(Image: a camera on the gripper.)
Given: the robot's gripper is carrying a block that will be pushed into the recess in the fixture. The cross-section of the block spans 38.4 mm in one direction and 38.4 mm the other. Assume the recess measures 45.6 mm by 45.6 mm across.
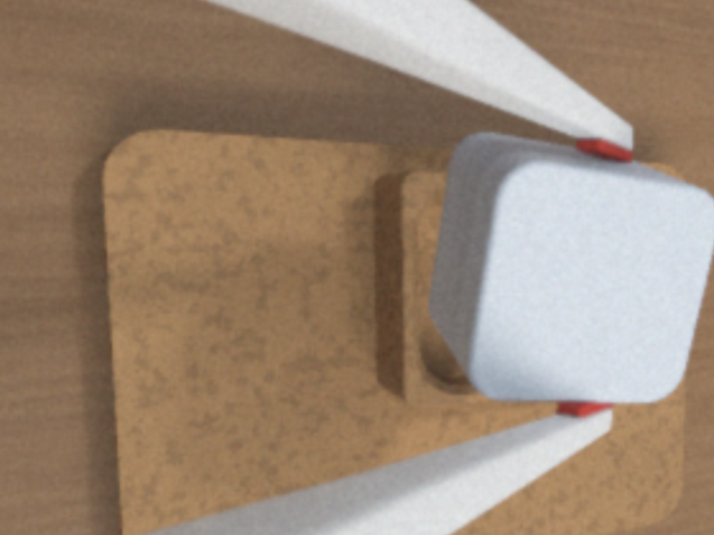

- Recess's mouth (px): (515, 288)
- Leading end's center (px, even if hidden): (539, 243)
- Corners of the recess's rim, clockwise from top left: (420, 189), (598, 195), (596, 372), (422, 391)
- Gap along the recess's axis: 39 mm
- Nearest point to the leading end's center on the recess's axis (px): (598, 304)
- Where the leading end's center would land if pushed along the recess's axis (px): (462, 236)
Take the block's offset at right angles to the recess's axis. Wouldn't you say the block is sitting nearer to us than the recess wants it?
Yes
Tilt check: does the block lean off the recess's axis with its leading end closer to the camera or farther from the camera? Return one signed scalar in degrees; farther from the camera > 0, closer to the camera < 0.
6
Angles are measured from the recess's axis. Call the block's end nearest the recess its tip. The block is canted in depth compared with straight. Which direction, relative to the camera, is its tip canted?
Away from the camera
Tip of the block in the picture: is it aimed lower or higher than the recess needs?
higher
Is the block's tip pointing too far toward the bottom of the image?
No
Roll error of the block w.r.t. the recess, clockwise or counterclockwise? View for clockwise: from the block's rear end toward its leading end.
Clockwise
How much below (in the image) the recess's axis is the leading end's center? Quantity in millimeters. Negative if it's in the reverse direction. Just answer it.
-10
